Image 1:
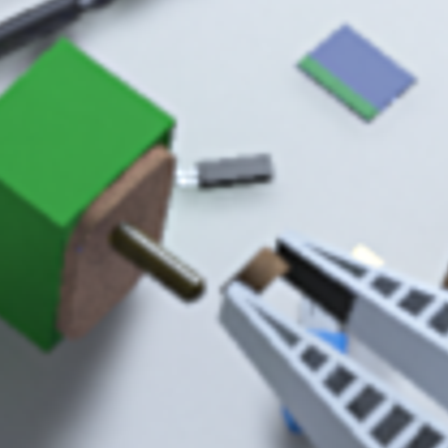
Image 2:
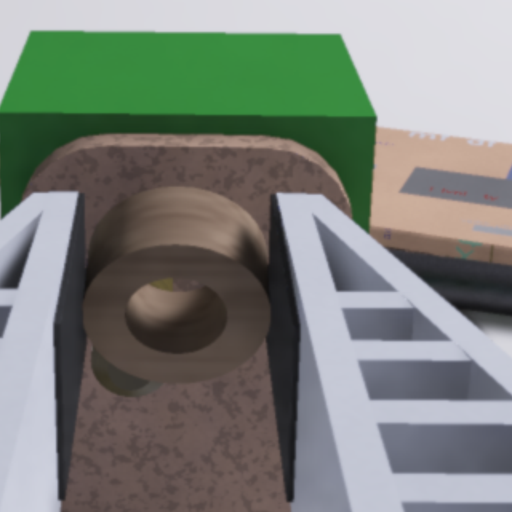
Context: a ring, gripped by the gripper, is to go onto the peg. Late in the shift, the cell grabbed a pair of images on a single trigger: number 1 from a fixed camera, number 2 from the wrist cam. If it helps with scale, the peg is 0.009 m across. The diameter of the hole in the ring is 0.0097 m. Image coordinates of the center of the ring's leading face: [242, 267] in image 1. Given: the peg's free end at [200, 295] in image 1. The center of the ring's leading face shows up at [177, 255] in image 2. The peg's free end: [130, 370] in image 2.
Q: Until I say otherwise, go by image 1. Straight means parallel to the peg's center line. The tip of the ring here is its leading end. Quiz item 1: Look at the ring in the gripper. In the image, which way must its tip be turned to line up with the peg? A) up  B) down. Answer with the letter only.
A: B

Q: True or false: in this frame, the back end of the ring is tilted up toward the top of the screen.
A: False
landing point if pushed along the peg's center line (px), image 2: [177, 224]

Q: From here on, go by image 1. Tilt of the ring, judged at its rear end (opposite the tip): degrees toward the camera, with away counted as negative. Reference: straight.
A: -14°

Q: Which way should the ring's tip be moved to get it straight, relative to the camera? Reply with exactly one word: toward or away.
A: away
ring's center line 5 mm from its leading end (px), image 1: [255, 280]
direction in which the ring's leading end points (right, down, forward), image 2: [0.03, -0.59, 0.80]
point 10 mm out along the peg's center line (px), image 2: [127, 417]

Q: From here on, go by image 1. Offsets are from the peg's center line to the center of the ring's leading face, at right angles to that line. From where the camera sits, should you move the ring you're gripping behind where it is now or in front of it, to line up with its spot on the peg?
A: Behind

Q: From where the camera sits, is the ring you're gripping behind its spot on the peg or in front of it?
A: In front
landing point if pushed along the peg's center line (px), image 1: [219, 250]
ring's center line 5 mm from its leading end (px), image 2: [176, 289]
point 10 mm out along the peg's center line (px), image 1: [227, 316]

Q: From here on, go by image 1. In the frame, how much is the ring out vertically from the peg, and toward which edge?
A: 13 mm, toward the top edge
